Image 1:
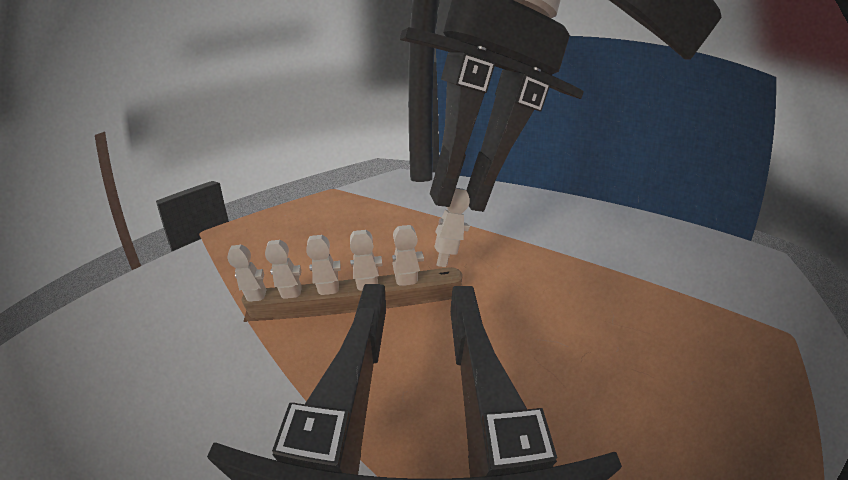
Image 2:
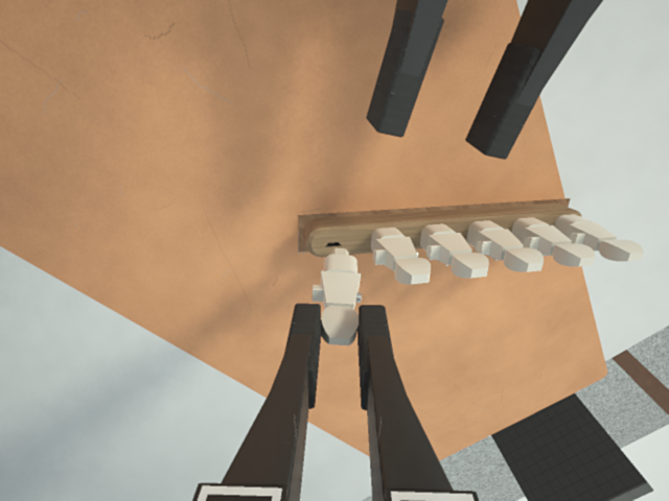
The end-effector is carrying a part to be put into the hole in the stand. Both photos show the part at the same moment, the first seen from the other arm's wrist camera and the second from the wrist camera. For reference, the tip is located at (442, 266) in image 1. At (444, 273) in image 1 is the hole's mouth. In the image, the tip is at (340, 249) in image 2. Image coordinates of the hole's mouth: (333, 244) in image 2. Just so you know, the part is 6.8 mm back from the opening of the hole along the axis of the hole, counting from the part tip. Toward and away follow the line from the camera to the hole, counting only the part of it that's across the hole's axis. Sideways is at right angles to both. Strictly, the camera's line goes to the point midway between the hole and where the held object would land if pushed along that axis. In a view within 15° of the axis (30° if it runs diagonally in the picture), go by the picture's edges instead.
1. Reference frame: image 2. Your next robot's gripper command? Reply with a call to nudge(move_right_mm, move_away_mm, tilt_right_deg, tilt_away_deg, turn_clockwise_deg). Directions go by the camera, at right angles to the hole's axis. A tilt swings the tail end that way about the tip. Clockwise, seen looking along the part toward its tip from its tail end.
nudge(-1.7, -1.0, 18, -7, -2)
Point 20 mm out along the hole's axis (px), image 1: (446, 250)
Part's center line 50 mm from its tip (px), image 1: (458, 195)
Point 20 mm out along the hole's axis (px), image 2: (342, 261)
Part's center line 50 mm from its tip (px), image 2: (339, 332)
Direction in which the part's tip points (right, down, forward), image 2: [0.02, -0.61, 0.79]
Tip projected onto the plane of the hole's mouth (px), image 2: (337, 244)
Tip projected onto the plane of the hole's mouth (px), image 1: (441, 273)
